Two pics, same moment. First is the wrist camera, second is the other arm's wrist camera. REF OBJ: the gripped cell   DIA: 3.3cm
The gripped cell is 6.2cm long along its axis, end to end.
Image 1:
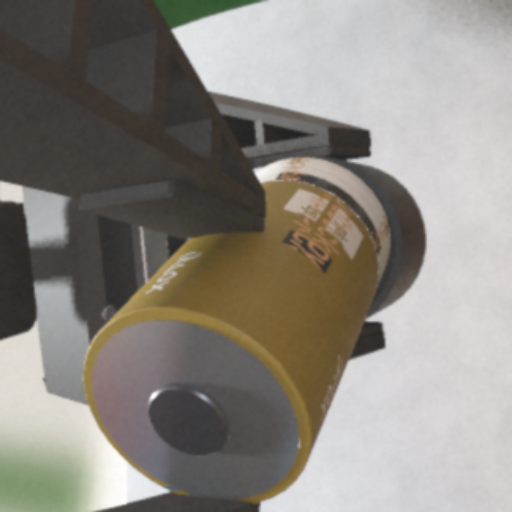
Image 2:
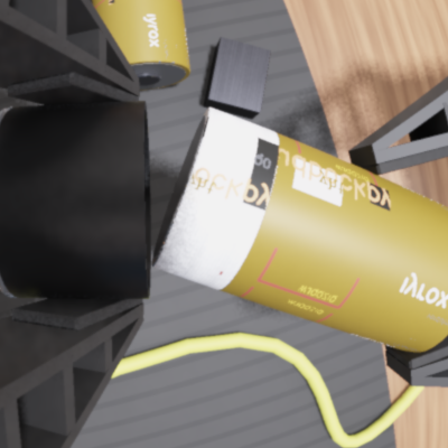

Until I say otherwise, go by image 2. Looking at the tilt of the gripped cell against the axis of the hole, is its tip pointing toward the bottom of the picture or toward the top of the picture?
Up
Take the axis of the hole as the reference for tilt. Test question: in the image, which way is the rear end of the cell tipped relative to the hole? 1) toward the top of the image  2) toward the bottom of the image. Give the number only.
2
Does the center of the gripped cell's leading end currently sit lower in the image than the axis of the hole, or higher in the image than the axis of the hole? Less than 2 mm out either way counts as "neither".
Higher
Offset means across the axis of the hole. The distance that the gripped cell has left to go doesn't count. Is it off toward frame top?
Yes
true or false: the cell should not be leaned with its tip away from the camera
false
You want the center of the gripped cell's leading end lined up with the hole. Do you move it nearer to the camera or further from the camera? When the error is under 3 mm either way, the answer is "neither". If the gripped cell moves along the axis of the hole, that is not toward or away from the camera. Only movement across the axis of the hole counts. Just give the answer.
neither
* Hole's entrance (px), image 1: (314, 245)
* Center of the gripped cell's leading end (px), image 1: (310, 234)
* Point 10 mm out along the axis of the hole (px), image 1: (297, 248)
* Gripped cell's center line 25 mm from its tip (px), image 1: (272, 291)
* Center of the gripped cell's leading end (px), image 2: (179, 186)
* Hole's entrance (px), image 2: (148, 199)
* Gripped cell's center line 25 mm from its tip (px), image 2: (294, 228)
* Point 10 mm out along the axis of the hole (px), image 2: (199, 198)
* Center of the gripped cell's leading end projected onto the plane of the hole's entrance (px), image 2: (148, 187)
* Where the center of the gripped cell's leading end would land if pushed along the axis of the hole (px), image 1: (320, 233)
